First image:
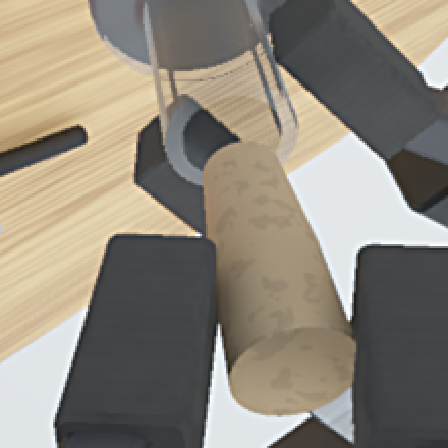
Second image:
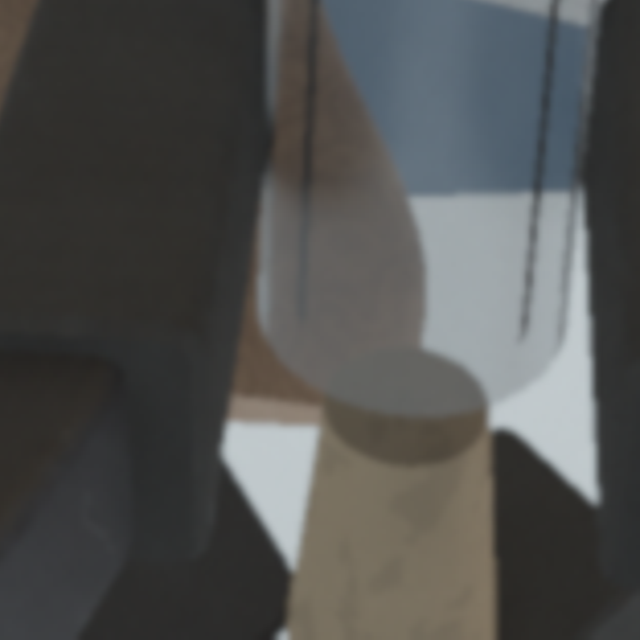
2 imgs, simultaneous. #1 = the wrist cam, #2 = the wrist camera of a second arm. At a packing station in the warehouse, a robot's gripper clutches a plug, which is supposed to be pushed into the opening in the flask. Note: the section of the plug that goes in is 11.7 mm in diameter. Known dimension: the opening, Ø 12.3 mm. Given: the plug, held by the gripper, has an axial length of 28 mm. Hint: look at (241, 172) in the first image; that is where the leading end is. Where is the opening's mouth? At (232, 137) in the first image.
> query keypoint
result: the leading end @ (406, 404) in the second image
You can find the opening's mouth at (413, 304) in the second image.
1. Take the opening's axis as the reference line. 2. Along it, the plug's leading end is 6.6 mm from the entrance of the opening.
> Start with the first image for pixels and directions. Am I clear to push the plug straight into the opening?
Yes. It's lined up and straight, so slide it straight in.
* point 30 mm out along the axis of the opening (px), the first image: (284, 331)
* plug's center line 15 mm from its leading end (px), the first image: (267, 266)
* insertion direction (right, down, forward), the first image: [-0.19, -0.56, 0.80]
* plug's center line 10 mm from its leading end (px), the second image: (396, 547)
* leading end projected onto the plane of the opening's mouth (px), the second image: (413, 304)
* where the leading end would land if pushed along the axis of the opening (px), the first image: (232, 137)
